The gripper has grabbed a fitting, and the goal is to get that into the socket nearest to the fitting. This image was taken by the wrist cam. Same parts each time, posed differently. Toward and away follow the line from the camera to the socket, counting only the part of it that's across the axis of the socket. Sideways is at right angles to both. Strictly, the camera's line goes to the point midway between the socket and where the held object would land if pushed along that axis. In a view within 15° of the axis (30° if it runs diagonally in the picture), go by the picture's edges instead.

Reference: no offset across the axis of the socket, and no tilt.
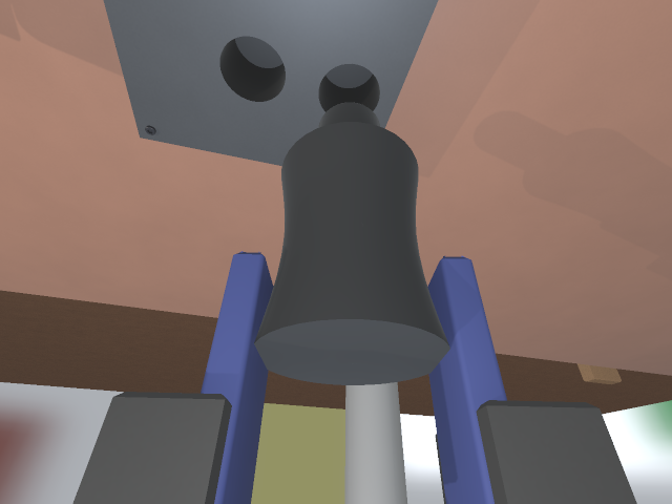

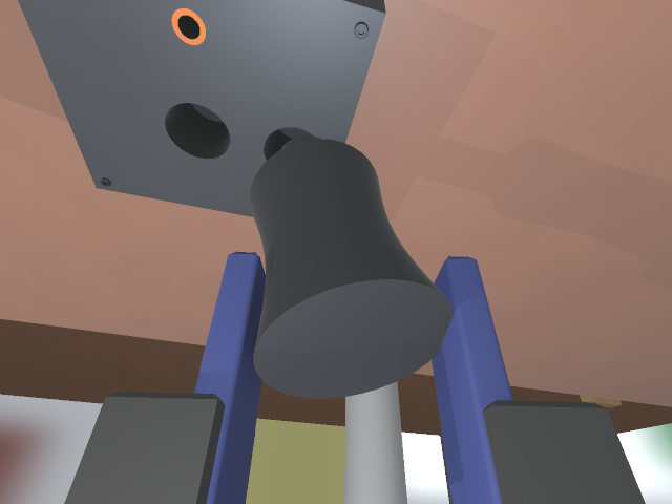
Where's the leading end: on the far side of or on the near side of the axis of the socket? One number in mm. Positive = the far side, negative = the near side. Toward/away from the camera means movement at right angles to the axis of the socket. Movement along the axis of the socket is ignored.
-4.1
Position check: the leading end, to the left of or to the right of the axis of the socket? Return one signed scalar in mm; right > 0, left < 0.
4.9
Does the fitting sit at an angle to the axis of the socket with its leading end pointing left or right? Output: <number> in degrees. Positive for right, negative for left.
-11
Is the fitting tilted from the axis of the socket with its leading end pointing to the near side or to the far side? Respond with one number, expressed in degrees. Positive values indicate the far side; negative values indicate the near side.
12
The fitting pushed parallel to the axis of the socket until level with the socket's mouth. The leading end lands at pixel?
[307, 147]
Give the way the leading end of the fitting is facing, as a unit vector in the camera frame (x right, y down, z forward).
[-0.19, -0.67, 0.72]

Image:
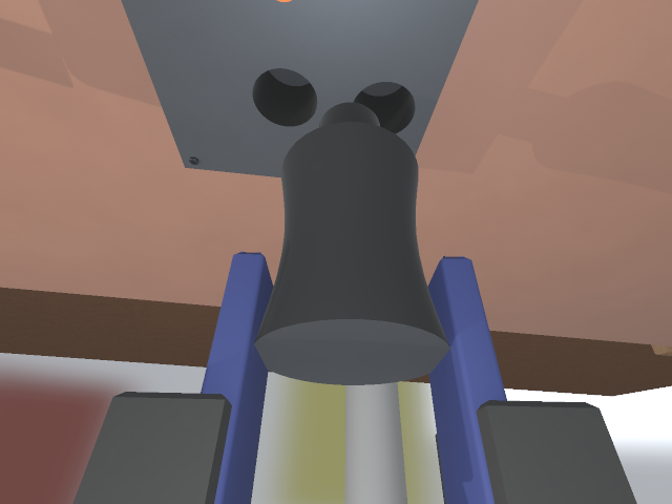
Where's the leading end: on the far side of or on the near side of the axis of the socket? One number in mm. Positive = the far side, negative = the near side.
-3.3
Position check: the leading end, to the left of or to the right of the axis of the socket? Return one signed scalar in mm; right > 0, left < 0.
-11.9
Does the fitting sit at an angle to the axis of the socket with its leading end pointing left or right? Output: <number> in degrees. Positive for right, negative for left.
-2
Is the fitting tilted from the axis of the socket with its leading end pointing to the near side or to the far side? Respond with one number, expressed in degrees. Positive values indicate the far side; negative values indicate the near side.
4
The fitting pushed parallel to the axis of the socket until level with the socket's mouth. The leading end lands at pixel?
[350, 105]
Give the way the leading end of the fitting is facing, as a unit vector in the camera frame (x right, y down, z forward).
[0.02, -0.81, 0.58]

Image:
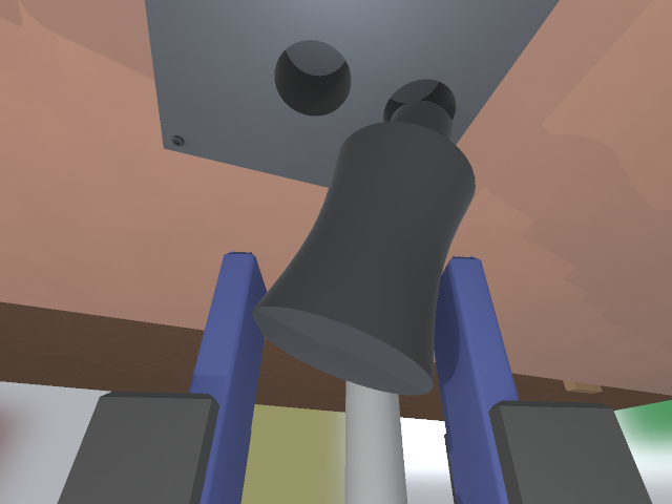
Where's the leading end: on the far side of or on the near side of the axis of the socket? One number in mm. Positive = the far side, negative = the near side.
3.1
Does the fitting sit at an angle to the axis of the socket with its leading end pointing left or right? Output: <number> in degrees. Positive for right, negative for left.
19
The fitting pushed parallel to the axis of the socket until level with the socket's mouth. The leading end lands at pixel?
[419, 122]
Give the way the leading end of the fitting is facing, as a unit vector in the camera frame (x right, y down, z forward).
[0.35, -0.79, 0.50]

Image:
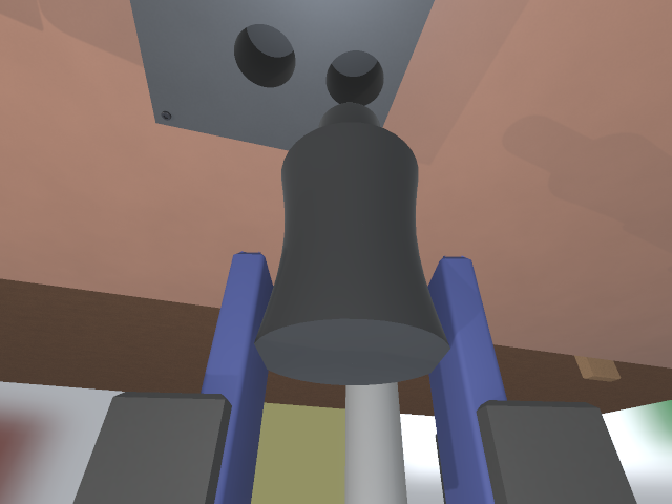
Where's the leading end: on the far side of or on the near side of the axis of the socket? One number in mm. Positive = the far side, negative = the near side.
-1.0
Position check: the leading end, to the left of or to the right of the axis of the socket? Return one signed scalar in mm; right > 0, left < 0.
-2.3
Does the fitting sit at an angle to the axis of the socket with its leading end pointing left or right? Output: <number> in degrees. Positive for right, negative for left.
0
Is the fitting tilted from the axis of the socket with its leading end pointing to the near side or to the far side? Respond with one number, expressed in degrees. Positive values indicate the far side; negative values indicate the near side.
0
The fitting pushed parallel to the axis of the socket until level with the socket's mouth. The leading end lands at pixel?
[349, 78]
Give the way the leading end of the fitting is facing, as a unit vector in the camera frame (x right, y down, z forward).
[0.02, -0.81, 0.58]

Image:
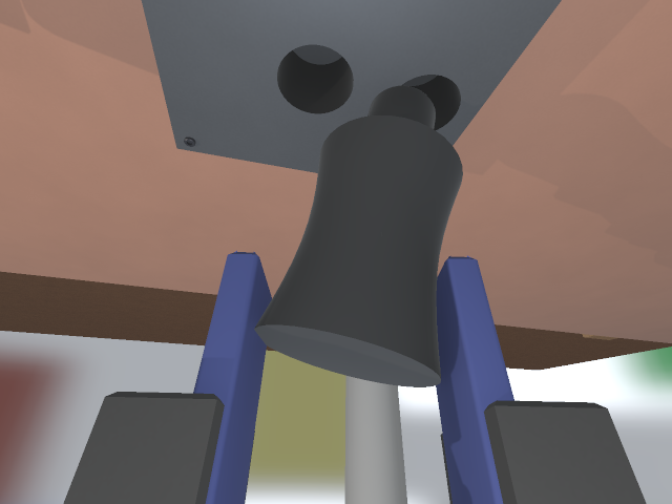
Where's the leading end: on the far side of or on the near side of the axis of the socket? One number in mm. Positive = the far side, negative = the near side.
-2.2
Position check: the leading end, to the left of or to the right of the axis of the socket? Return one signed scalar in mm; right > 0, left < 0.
-6.8
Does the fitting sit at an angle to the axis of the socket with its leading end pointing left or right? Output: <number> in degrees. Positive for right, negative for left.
12
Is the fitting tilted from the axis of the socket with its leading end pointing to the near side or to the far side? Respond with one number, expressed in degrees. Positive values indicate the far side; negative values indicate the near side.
5
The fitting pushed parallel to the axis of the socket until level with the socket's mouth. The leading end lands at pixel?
[401, 106]
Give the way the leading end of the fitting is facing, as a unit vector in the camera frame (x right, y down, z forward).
[0.25, -0.85, 0.46]

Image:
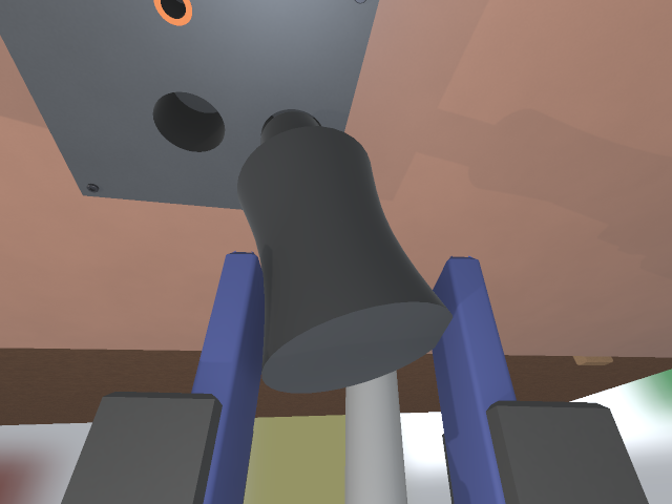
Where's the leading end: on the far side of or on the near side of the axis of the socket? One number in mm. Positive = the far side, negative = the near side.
-5.0
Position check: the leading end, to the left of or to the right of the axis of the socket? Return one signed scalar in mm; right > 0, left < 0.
-0.6
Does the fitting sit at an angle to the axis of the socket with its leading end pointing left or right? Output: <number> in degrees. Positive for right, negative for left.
-10
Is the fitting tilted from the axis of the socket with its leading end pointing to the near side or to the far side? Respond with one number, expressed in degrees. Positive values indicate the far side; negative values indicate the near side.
3
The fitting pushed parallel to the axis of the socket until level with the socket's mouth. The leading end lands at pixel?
[291, 126]
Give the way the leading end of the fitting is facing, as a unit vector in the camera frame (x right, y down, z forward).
[-0.26, -0.76, 0.59]

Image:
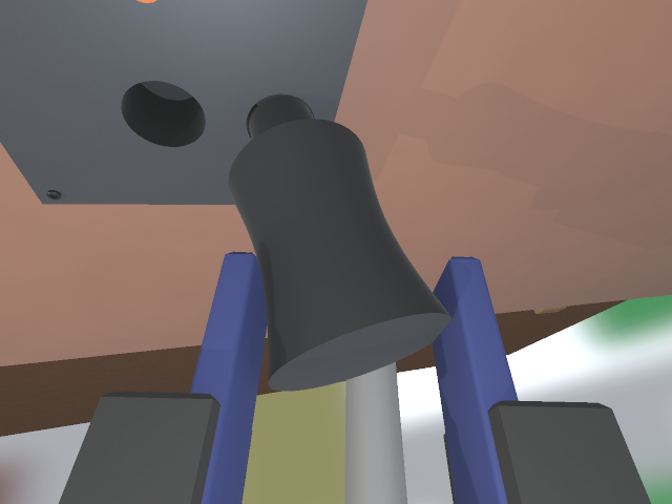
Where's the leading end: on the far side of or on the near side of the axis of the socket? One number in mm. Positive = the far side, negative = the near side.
-3.3
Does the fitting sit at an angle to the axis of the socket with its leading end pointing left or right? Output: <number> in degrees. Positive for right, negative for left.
-6
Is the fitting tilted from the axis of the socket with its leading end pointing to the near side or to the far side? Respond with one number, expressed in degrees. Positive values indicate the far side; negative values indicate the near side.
0
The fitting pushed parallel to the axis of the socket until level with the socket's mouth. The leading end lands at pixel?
[279, 117]
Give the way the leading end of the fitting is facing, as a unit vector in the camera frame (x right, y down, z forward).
[-0.30, -0.82, 0.49]
